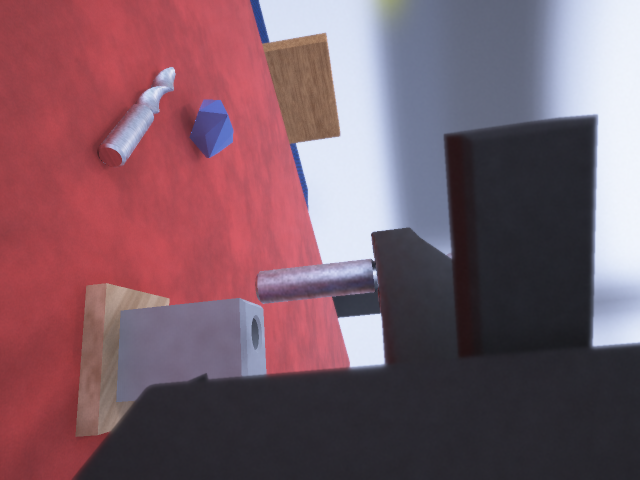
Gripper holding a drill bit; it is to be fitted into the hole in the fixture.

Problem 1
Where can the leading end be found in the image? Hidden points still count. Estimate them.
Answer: x=258, y=287

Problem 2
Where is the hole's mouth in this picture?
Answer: x=257, y=333

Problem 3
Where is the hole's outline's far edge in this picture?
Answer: x=261, y=332

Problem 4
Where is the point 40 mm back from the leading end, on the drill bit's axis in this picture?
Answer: x=362, y=276

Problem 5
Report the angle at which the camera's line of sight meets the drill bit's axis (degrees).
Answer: 74.7 degrees

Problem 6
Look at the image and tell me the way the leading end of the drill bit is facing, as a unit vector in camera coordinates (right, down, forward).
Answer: [-0.99, 0.12, 0.11]

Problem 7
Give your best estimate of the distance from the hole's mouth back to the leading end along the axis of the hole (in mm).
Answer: 10.2 mm

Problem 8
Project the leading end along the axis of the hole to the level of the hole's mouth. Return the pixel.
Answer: x=233, y=290

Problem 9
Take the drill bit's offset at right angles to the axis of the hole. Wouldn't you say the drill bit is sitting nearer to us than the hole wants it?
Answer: Yes

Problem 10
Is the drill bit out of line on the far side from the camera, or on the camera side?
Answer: On the camera side, 28.0 mm.

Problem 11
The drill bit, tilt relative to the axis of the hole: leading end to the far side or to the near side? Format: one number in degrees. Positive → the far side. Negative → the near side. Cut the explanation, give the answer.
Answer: 0.0

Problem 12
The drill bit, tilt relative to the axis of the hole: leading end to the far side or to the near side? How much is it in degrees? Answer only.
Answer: 0.0 degrees
